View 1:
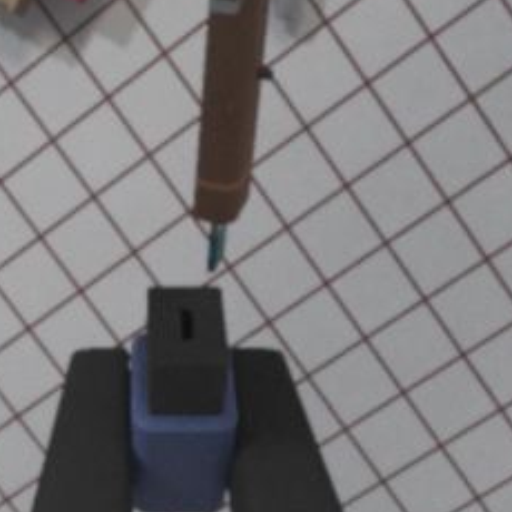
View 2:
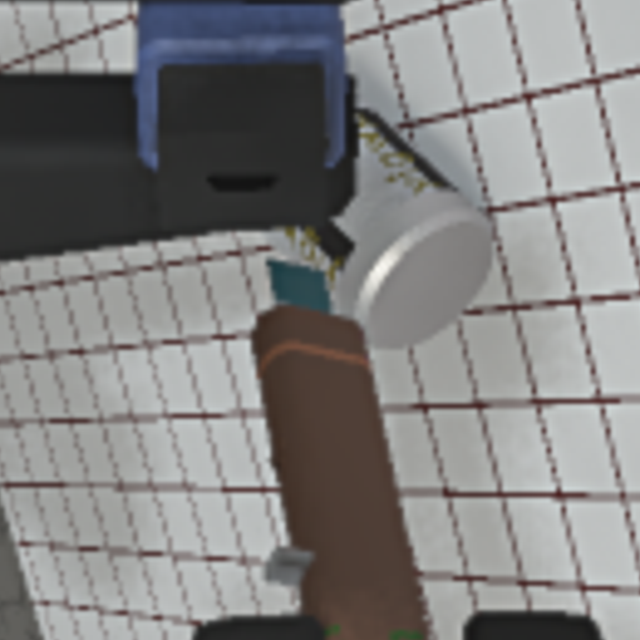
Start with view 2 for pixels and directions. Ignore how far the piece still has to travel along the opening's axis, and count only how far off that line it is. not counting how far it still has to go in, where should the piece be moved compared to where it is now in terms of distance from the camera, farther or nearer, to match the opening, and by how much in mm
nearer, 2.7 mm
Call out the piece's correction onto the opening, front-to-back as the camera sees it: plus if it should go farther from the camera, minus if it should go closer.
-2.7 mm
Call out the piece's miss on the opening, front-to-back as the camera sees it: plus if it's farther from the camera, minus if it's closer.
+2.7 mm
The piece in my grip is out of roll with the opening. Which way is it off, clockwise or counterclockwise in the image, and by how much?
Clockwise, by 21.6°.
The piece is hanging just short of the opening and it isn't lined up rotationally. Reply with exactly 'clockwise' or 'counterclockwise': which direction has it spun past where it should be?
clockwise
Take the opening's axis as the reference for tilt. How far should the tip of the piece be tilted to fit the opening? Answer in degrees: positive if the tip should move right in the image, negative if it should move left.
+5.8°
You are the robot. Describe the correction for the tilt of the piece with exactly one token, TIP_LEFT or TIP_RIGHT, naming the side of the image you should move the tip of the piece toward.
TIP_RIGHT
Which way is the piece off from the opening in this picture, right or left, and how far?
Right, 3.1 mm
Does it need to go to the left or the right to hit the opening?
left
